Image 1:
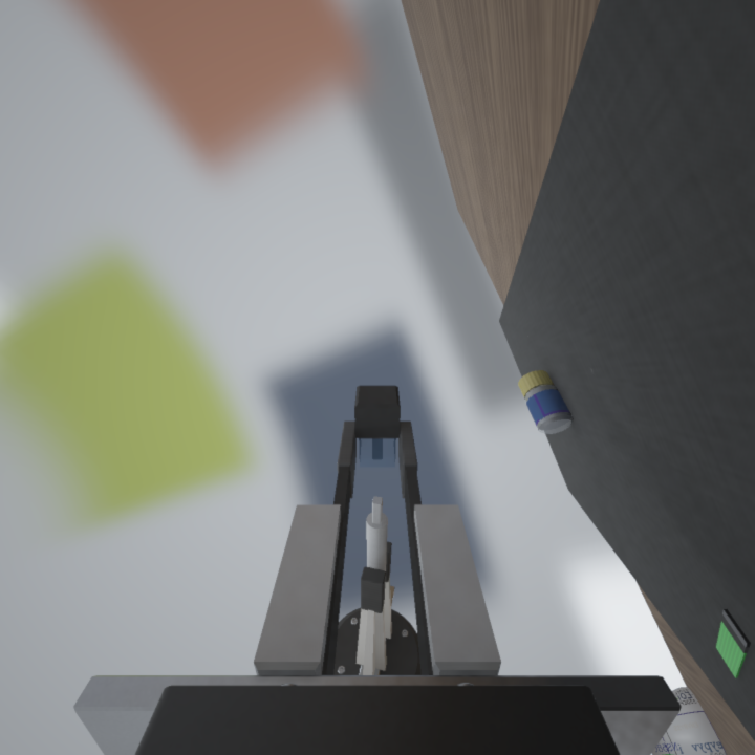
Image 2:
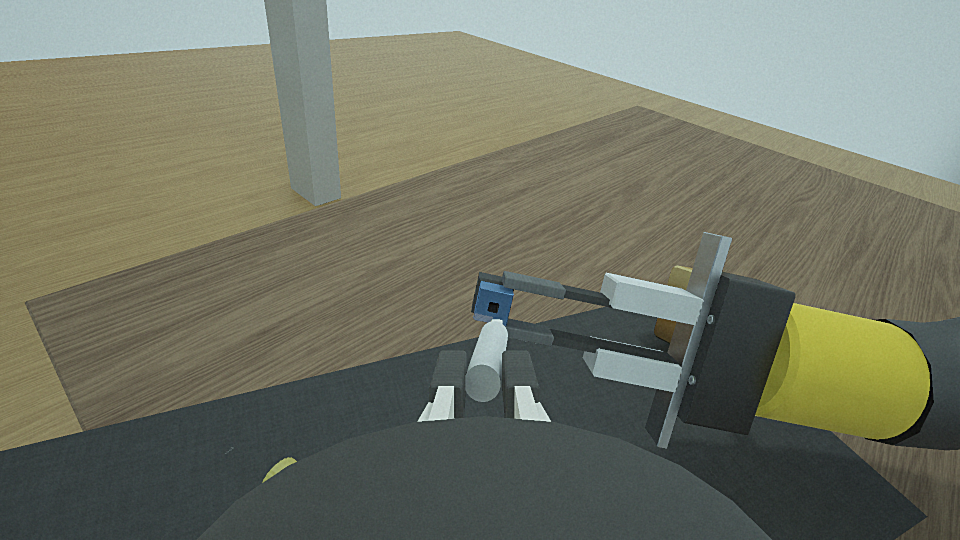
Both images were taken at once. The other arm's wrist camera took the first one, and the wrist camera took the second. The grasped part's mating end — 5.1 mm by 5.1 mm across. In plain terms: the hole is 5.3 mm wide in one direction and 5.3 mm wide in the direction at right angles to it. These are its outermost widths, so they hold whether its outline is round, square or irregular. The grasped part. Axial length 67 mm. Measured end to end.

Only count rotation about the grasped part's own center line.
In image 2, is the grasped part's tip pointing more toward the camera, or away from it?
Away
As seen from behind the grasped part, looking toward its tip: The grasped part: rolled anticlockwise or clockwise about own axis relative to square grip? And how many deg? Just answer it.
3° clockwise
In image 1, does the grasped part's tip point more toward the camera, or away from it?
Toward
